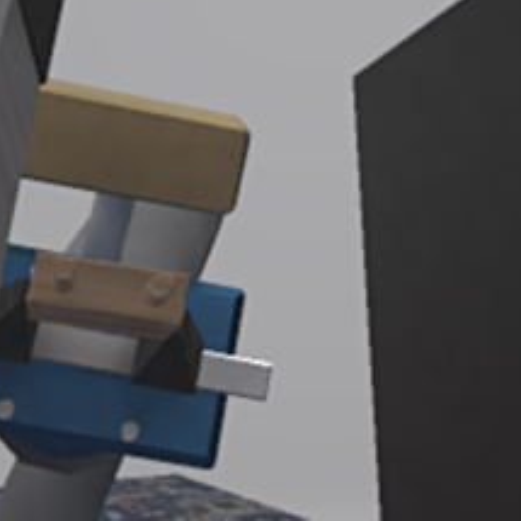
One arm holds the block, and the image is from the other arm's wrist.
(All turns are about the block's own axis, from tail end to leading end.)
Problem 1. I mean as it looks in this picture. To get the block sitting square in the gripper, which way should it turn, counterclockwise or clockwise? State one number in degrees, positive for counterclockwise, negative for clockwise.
-2
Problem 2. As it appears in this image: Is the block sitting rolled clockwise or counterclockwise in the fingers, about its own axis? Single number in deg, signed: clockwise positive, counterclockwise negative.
-2
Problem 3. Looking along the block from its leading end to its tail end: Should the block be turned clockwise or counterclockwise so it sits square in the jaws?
clockwise
